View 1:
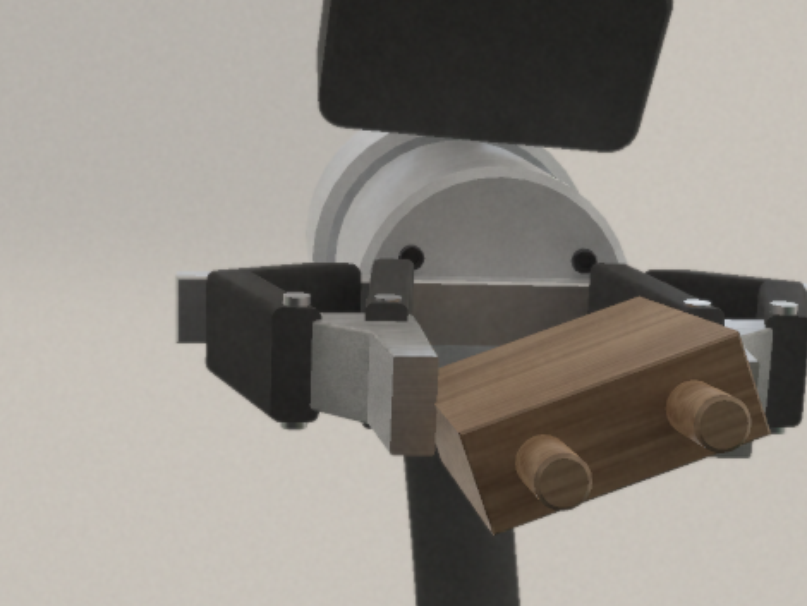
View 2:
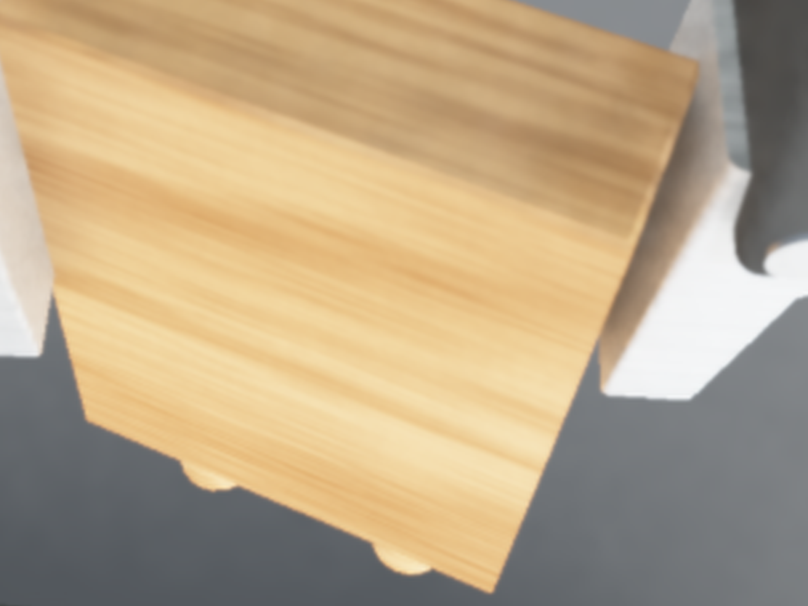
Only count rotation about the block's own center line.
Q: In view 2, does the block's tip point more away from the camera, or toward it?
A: away
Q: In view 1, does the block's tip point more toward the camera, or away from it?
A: toward
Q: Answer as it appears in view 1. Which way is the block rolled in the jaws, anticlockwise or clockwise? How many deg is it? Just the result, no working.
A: 21 degrees anticlockwise
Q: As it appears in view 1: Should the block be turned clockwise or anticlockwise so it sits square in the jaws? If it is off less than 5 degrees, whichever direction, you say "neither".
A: clockwise
